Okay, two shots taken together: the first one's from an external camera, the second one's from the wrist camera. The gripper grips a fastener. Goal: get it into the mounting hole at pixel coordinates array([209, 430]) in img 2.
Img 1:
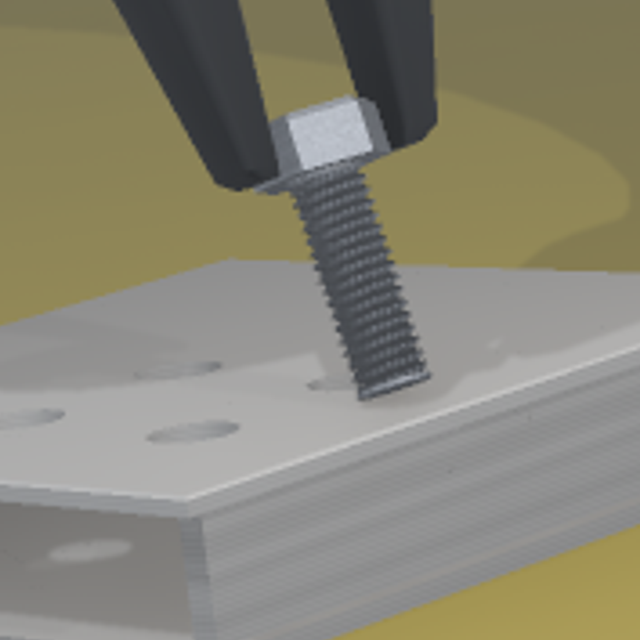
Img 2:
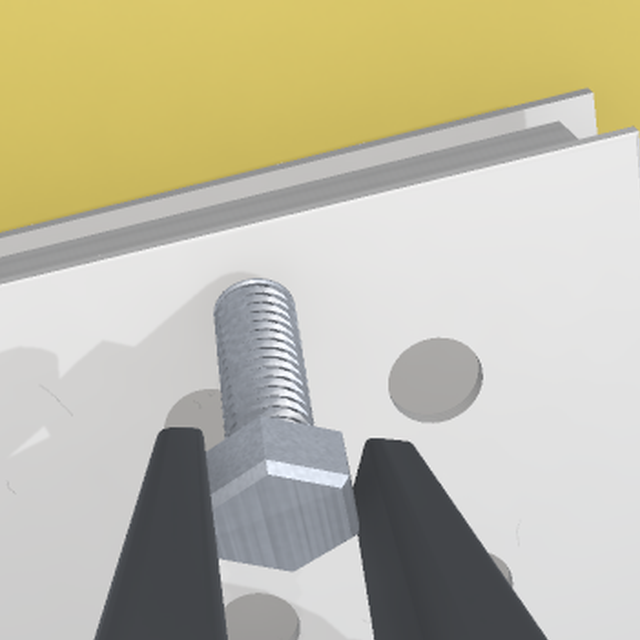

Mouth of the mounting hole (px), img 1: x=352, y=381
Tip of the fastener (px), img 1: x=395, y=389
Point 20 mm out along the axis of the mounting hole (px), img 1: x=328, y=184
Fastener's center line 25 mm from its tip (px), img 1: x=314, y=145
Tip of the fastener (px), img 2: x=254, y=308
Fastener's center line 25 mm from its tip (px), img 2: x=277, y=497
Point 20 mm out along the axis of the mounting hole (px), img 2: x=219, y=526
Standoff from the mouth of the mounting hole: 1.3 mm
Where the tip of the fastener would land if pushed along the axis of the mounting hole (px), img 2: x=253, y=303
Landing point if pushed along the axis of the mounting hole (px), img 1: x=396, y=402
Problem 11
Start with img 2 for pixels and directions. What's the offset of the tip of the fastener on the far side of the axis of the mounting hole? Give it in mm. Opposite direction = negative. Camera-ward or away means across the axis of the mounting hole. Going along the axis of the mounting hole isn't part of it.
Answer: -12.7
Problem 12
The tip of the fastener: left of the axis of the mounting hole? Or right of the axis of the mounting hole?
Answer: Right
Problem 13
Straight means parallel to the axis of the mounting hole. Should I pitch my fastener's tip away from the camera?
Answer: Yes.
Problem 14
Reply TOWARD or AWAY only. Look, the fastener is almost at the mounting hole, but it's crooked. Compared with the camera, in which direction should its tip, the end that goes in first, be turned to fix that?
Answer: AWAY
